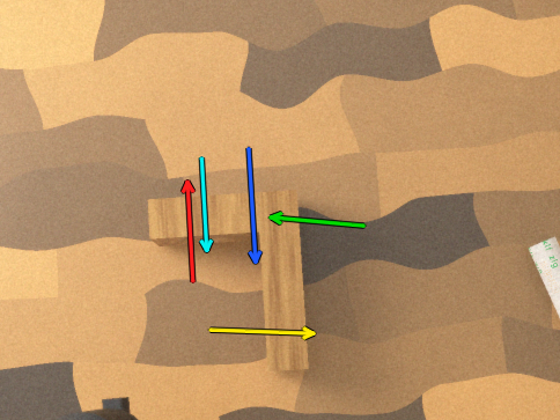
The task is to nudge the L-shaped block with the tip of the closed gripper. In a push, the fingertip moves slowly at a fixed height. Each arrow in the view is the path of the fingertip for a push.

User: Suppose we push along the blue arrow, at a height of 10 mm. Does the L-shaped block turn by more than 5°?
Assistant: No.
